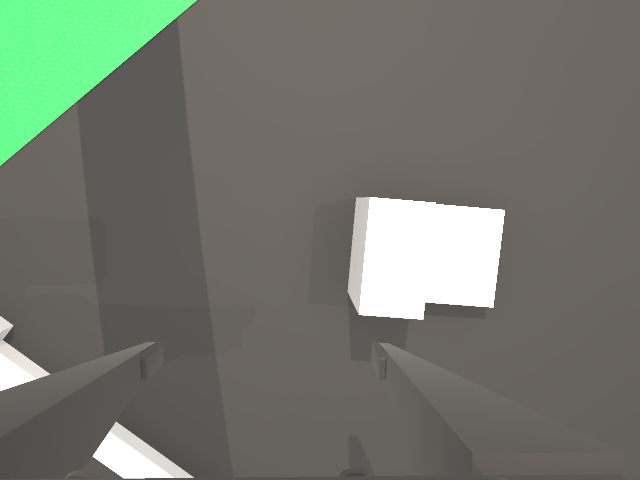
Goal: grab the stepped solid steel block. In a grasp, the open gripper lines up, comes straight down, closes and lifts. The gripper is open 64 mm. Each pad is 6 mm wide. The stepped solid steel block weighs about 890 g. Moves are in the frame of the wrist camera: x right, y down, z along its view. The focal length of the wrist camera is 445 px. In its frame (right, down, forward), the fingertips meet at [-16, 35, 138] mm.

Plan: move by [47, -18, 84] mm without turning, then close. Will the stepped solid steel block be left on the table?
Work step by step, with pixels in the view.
Open fingertips: [318, 273] and [446, 274]
Their height above the table: 29 mm
Way in: clear.
The fingers overlap it by 22 mm from their tips.
Width at the pads: 29 mm
Once gripped, the pads press on it head-on.
Weight: about 890 g
Center of mass: [406, 253], 16 mm horizontally from the middle of where it's gripped
The pads can hold that.
Answer: No.
